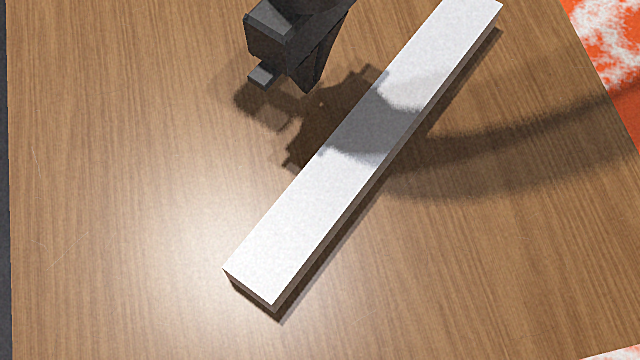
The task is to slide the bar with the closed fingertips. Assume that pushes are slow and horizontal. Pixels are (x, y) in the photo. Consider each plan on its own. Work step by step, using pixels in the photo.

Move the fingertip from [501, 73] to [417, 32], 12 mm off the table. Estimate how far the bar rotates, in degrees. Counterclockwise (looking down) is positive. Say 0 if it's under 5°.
Center of mass: [375, 131]
Looking along the push, its line passes 88 mm right of the center of mass.
Pushing on the right turns it counterclockwise.
Answer: 16

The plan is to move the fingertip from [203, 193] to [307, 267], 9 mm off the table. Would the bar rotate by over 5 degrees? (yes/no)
Center of mass: [375, 131]
Looking along the push, its line passes 103 mm right of the center of mass.
Pushing on the right turns it counterclockwise.
Answer: yes
